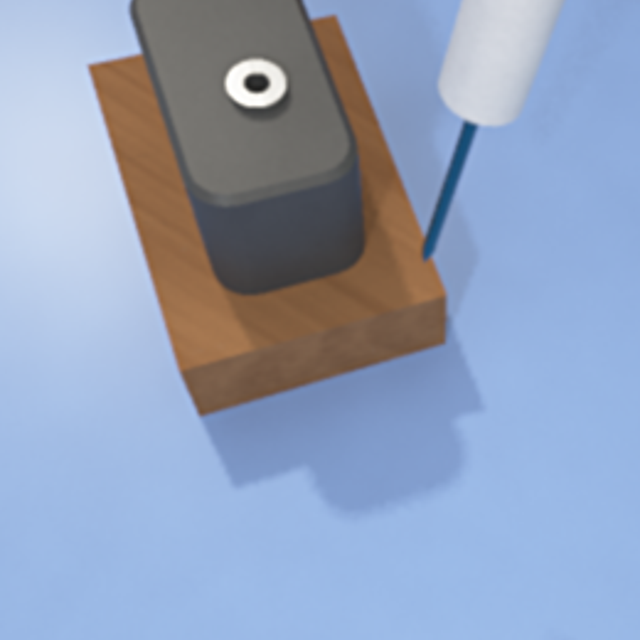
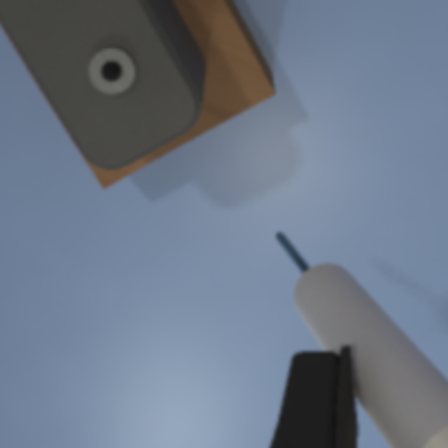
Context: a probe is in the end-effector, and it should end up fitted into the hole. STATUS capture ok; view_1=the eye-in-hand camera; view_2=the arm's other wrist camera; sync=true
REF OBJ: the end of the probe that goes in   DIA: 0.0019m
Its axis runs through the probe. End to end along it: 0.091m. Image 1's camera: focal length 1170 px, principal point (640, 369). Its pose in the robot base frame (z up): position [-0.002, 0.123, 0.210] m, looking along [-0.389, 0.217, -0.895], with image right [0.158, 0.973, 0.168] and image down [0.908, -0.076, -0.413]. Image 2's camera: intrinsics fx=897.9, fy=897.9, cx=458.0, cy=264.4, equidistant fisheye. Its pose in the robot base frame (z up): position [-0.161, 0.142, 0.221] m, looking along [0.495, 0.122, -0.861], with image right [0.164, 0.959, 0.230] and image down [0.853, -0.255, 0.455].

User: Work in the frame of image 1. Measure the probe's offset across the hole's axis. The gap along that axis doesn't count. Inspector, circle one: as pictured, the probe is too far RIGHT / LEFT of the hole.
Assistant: Right

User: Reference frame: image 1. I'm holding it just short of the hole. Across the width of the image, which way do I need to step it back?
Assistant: To the left.
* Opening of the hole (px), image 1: (256, 83)
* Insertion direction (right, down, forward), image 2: [-0.23, -0.45, 0.86]
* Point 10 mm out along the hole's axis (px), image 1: (248, 41)
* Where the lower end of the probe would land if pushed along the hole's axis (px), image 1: (424, 286)
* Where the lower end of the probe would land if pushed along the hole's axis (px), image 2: (275, 216)
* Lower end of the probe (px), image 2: (277, 232)
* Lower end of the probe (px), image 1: (424, 261)
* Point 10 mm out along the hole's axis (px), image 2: (104, 85)

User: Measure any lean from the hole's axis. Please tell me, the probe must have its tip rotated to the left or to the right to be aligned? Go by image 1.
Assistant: To the right.

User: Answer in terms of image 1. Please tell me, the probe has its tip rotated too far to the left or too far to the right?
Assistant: Too far to the left.

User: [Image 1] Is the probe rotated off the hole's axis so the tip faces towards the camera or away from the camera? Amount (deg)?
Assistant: Towards, 5°
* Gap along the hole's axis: 7.8 mm

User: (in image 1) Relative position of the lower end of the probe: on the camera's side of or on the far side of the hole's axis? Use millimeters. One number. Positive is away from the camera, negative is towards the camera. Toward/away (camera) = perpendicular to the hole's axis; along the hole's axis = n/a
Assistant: -39.0

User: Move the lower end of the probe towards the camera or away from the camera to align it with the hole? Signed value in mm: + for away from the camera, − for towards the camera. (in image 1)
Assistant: 39.0
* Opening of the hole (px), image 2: (111, 71)
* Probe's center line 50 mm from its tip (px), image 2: (352, 328)
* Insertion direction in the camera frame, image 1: [-0.17, 0.41, 0.90]
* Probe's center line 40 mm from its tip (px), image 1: (491, 63)
